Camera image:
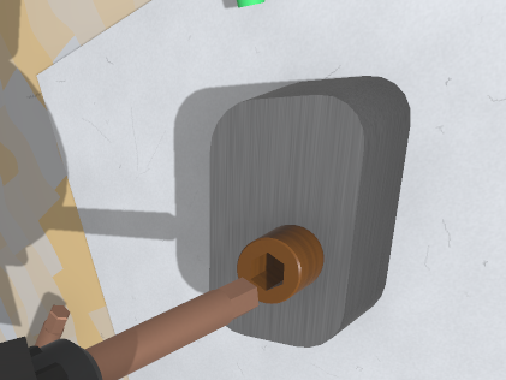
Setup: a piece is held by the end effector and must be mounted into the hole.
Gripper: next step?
Swing the piece's rear end 4.6 degrees toward the bottom of the picture and 7.9 degrees nearer to the camera, pivoting on its tip. Twist it 9.0 degrees clockwise, as seen from its rear end. Move the piece 2.1 mm toward the top of the picture and 1.8 mm nearer to the camera. Then guide it straight in.
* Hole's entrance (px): (266, 272)
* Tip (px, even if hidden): (245, 294)
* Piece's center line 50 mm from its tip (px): (93, 368)
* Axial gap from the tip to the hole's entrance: 9.5 mm
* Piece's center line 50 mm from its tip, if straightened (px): (118, 374)
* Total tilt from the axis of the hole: 9.1 degrees
